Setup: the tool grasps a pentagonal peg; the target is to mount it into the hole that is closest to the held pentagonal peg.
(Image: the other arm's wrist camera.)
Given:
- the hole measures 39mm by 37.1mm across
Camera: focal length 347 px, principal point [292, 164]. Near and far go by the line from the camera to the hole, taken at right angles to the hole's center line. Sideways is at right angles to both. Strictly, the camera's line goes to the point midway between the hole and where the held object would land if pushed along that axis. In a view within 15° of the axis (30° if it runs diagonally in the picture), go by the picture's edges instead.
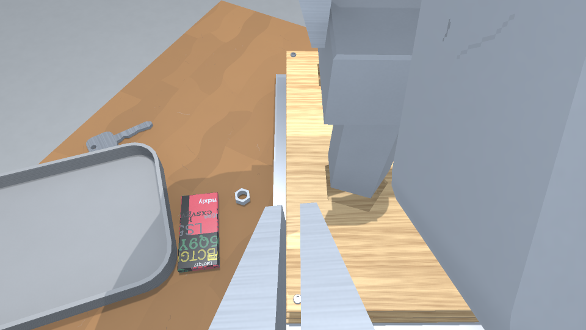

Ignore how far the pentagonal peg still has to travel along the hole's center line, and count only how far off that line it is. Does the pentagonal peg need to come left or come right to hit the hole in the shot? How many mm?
Right, 0.9 mm
